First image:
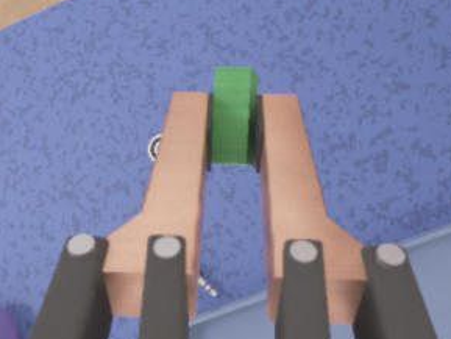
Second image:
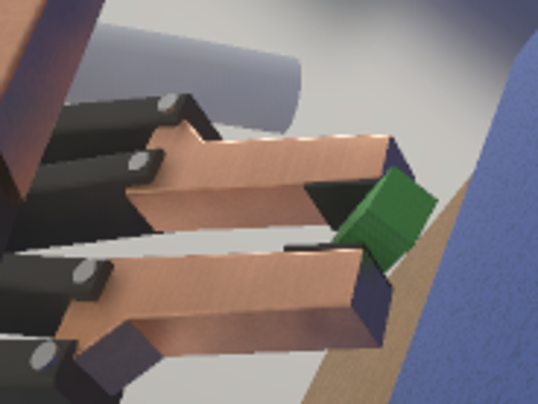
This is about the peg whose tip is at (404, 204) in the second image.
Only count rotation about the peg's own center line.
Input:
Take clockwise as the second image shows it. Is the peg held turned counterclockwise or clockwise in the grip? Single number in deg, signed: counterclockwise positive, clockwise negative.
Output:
-16
